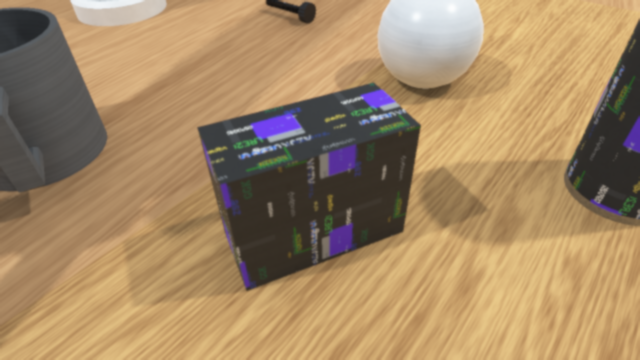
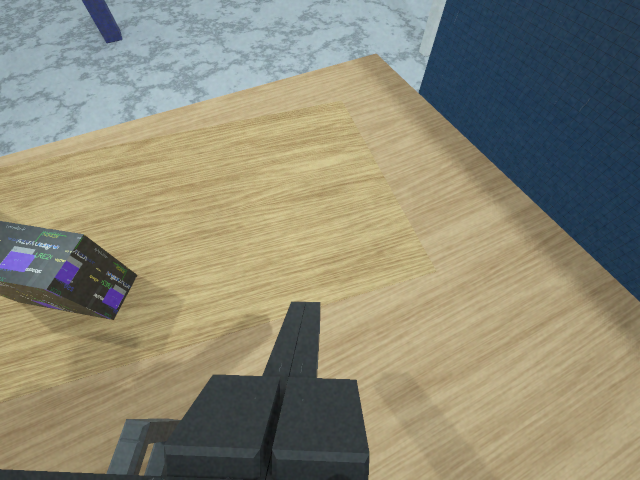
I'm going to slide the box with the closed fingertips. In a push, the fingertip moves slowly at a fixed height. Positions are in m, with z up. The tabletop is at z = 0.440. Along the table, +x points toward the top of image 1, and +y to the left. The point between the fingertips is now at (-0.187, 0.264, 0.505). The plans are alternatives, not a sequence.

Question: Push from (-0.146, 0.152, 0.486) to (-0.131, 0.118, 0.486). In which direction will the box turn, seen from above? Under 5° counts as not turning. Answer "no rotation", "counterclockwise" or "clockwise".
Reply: no rotation

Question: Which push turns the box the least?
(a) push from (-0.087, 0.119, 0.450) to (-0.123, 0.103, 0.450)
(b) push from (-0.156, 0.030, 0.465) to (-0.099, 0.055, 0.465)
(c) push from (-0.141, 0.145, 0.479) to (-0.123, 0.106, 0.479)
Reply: (c)

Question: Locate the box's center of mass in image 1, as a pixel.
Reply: (311, 185)
